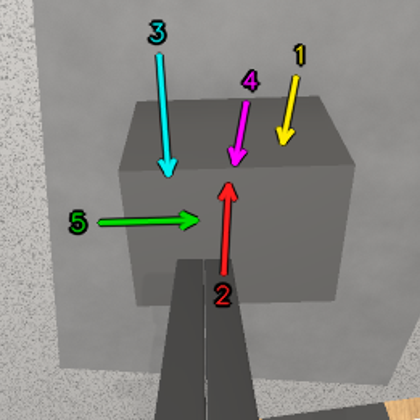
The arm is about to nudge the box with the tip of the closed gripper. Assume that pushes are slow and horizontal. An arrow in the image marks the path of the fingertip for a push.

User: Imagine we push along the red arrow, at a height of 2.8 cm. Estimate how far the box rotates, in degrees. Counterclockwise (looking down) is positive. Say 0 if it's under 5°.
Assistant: 0
